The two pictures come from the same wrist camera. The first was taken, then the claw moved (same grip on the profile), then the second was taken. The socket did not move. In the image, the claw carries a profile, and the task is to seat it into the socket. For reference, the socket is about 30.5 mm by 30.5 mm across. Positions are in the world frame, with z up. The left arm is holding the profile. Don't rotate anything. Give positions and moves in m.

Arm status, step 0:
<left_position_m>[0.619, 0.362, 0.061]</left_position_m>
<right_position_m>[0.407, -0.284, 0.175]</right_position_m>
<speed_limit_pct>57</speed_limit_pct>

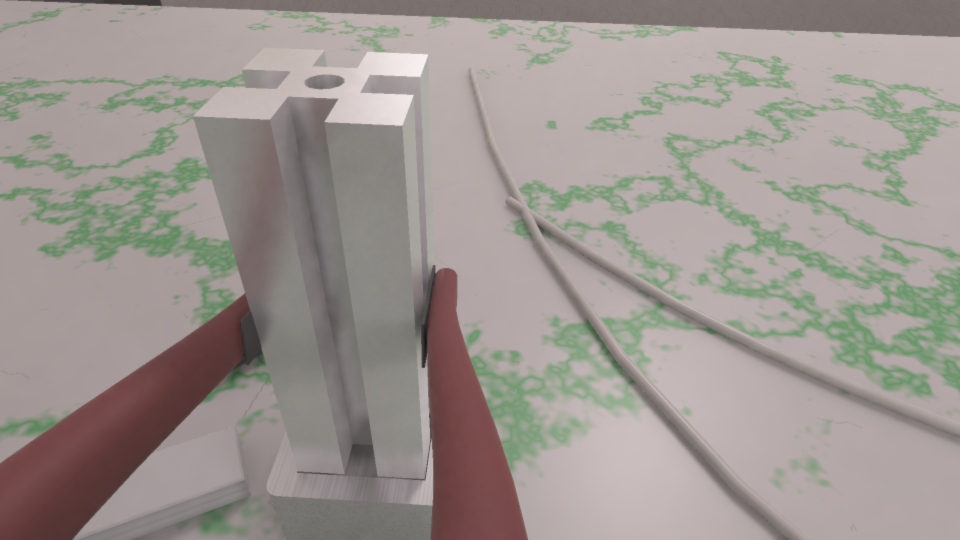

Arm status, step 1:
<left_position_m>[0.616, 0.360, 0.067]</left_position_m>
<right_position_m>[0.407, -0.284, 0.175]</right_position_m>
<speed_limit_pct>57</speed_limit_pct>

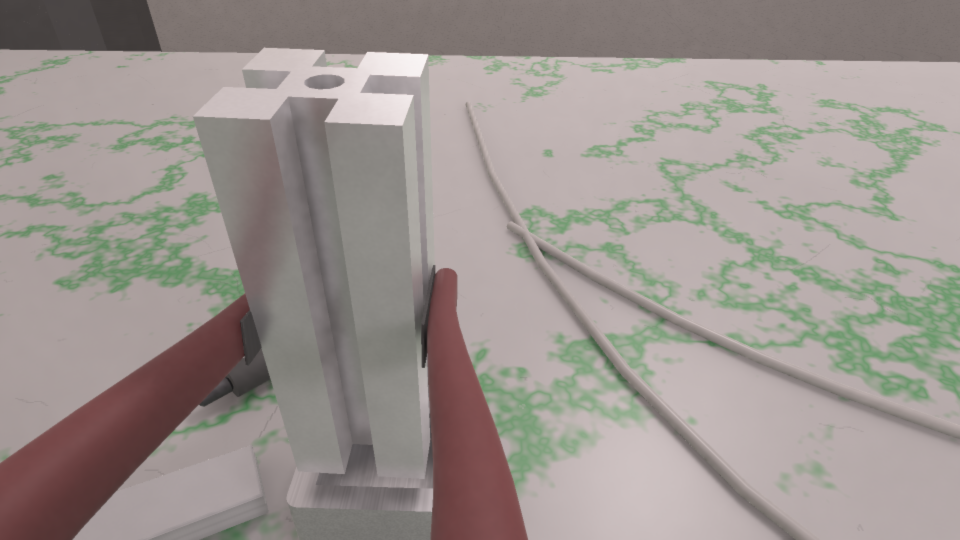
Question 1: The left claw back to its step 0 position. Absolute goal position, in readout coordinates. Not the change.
[0.619, 0.362, 0.061]
